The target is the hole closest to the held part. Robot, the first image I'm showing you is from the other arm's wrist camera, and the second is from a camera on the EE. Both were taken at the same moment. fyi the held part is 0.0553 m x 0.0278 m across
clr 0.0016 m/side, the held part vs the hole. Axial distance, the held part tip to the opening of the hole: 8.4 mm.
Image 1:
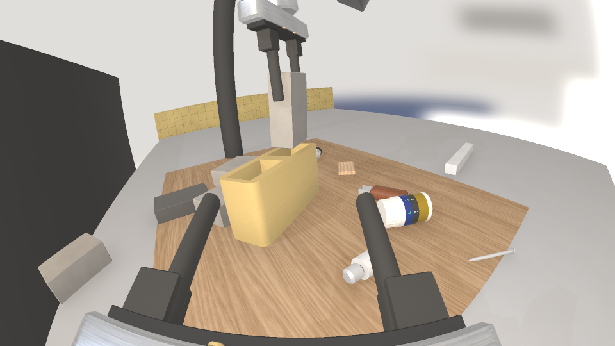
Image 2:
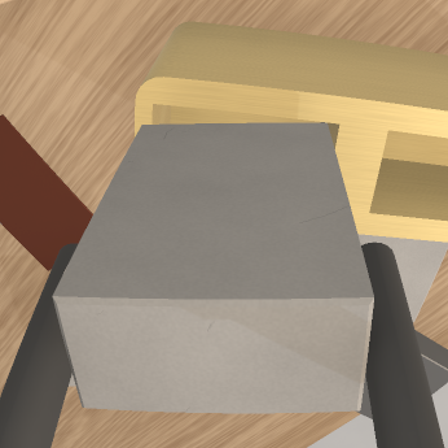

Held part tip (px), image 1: (290, 142)
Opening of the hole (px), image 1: (289, 149)
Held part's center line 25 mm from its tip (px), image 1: (289, 123)
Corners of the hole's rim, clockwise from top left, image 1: (267, 155), (290, 143), (310, 143), (289, 156)
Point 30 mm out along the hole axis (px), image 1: (287, 126)
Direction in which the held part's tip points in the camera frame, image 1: [0.02, 0.93, 0.38]
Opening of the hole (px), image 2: (241, 157)
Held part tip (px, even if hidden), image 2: (235, 165)
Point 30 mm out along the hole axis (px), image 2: (236, 207)
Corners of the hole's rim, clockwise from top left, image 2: (152, 103), (339, 124), (323, 208), (150, 190)
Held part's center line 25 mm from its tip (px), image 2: (230, 202)
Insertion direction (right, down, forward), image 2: [-0.01, -0.50, 0.86]
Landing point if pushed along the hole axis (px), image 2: (236, 152)
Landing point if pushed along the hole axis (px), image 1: (291, 148)
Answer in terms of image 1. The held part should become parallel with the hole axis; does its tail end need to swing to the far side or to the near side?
Far side
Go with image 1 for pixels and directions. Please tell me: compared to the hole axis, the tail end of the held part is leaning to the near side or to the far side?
Near side
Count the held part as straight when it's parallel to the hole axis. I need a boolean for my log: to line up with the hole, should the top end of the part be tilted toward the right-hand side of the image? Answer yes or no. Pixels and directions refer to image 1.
no
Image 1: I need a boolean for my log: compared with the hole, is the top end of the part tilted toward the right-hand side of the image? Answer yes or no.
yes
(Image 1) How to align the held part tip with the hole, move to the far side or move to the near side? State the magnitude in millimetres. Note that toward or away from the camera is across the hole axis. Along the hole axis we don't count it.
Near side, 0.7 mm
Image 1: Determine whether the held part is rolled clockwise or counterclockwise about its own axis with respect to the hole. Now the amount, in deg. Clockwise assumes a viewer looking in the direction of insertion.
Counterclockwise, 7°
